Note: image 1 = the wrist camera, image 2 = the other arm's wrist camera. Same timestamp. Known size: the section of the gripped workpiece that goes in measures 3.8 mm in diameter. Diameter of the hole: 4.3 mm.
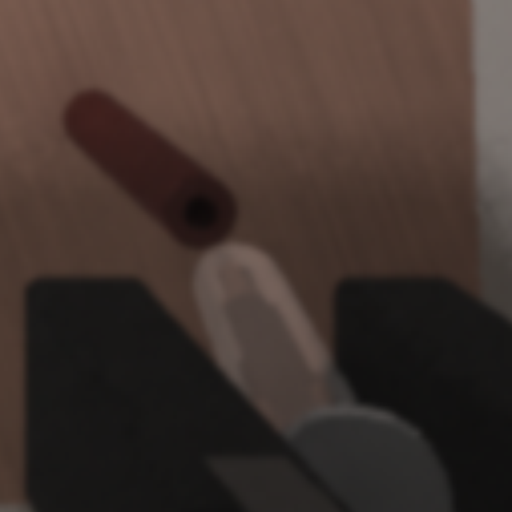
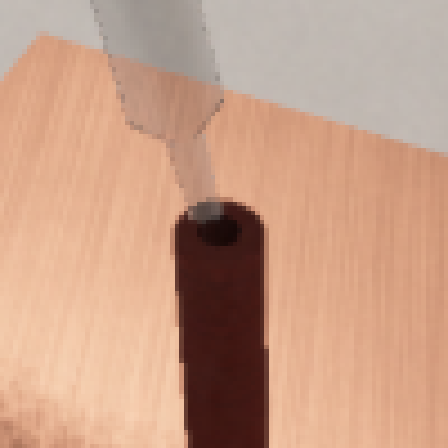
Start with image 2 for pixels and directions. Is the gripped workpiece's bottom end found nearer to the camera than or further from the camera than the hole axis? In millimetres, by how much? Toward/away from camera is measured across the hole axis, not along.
nearer, 3 mm
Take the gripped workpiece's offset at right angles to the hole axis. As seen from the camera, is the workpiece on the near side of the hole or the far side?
near
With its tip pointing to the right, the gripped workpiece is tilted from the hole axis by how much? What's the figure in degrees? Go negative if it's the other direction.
+11
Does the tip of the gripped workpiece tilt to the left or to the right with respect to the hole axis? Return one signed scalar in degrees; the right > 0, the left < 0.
+11
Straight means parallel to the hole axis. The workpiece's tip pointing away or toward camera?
toward
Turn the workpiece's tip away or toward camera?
away
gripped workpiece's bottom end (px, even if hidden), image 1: (226, 259)
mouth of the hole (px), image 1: (201, 212)
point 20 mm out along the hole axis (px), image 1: (277, 278)
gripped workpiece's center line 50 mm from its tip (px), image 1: (301, 422)
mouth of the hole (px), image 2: (219, 230)
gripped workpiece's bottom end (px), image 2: (205, 211)
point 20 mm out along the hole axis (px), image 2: (213, 79)
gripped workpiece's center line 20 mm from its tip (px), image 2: (152, 27)
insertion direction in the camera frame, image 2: [0.06, 0.77, 0.64]
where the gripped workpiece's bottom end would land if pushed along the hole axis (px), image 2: (207, 255)
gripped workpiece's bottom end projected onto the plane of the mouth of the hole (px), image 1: (204, 240)
